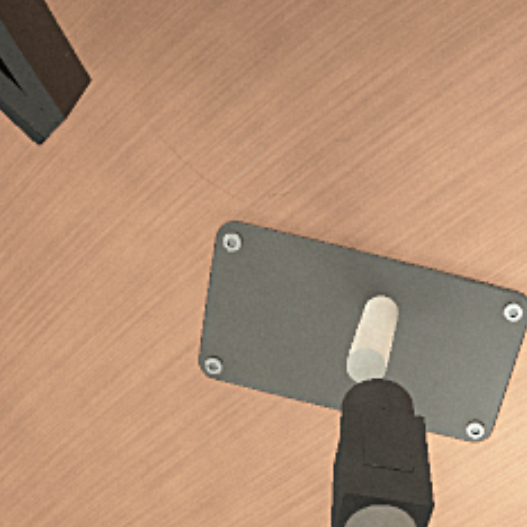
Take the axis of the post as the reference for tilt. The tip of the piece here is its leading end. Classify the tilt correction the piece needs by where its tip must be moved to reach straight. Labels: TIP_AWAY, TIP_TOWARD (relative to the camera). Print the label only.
TIP_AWAY
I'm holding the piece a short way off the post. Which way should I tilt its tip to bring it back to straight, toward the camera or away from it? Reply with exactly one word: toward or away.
away
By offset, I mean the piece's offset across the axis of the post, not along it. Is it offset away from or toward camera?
Away
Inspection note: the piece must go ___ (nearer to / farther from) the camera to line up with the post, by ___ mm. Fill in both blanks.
Nearer to, 5 mm
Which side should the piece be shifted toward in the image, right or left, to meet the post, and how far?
Left, 5 mm
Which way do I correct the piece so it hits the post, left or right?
left
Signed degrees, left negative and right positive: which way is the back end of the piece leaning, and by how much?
+7°
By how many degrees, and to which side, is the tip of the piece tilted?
7° to the left
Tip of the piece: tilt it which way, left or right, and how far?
7° to the right
